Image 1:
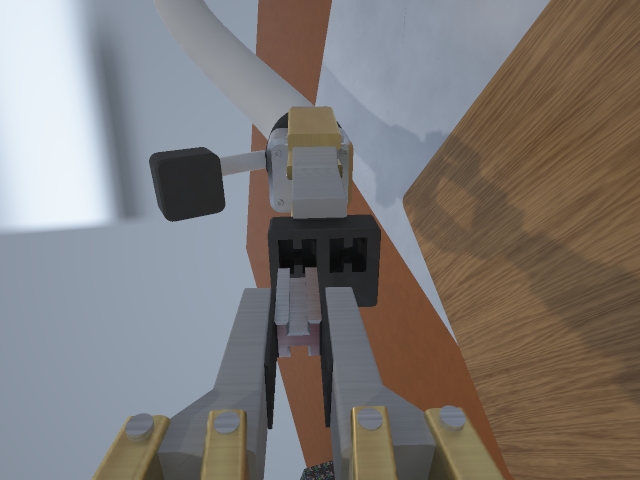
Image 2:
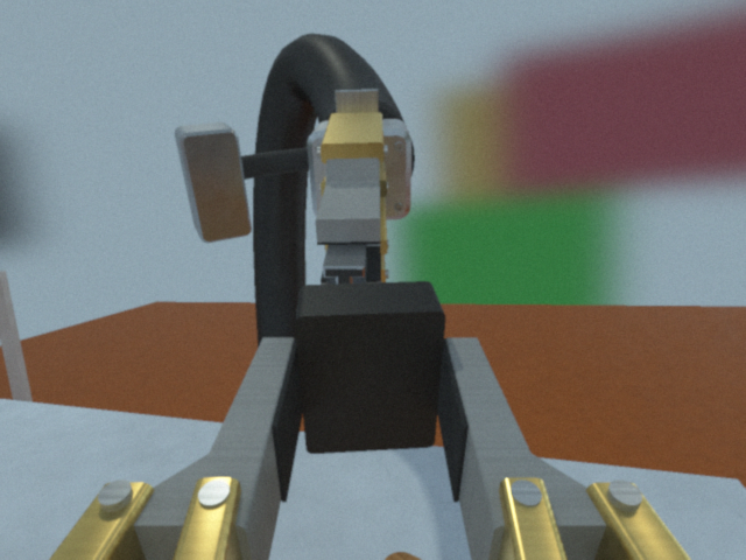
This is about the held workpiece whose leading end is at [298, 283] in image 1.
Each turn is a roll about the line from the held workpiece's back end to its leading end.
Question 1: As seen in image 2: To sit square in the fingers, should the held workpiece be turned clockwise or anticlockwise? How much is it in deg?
1.5° anticlockwise
